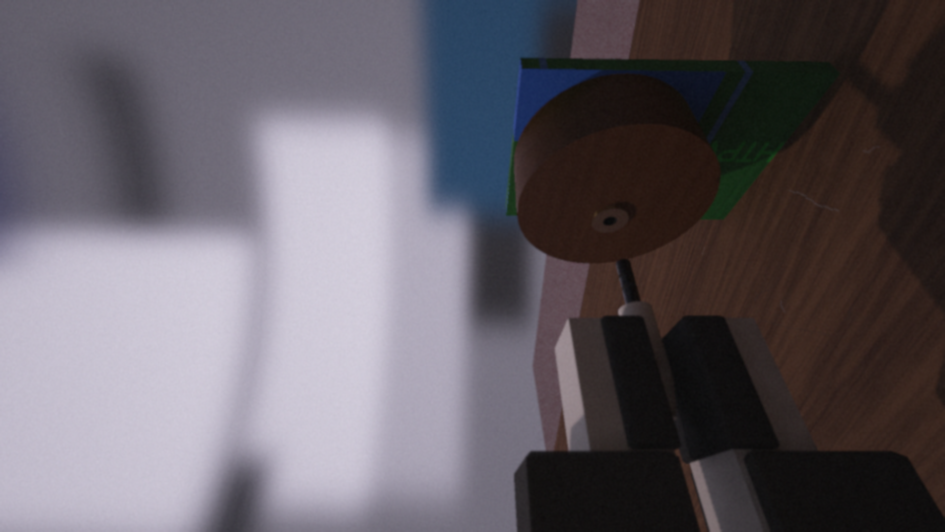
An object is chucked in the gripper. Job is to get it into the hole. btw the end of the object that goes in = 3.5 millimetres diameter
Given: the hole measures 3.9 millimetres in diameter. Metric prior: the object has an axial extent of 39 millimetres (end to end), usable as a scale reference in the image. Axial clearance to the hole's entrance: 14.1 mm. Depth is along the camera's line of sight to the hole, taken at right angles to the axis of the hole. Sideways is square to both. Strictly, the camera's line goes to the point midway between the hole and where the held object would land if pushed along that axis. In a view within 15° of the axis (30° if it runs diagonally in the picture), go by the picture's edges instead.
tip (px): (622, 261)
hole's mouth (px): (609, 221)
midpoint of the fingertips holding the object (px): (646, 334)
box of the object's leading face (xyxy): [617, 258, 627, 264]
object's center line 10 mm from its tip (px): (631, 294)
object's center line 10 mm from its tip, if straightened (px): (631, 294)
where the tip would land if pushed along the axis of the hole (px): (612, 220)
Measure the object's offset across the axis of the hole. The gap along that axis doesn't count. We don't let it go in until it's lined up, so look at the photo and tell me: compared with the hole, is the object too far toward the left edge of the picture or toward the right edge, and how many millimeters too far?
Toward the right edge, 0.6 mm
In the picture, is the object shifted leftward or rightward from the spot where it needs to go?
It's shifted rightward.
